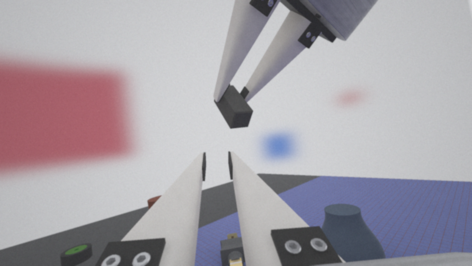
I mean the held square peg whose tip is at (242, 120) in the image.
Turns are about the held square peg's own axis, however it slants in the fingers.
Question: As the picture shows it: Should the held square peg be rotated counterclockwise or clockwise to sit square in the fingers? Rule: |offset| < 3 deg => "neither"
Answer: Clockwise
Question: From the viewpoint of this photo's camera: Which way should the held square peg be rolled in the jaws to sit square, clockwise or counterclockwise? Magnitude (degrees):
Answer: Clockwise, 20 deg
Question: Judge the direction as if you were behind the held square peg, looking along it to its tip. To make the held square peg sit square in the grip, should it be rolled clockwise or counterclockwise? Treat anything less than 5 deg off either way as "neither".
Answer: Counterclockwise
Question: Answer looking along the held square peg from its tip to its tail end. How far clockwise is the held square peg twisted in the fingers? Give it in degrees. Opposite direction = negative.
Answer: -20
